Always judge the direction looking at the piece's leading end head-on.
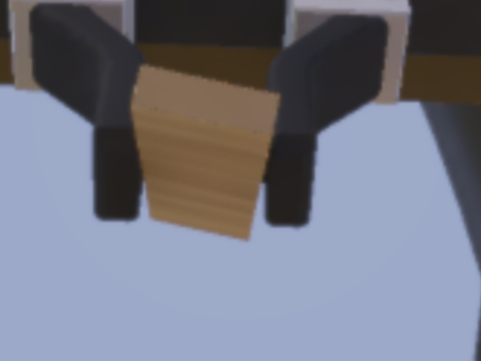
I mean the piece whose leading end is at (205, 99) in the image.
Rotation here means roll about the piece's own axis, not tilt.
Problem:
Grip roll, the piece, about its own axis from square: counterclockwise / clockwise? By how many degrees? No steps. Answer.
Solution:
11° clockwise
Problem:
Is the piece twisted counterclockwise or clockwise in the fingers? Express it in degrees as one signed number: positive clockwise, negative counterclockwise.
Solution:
11
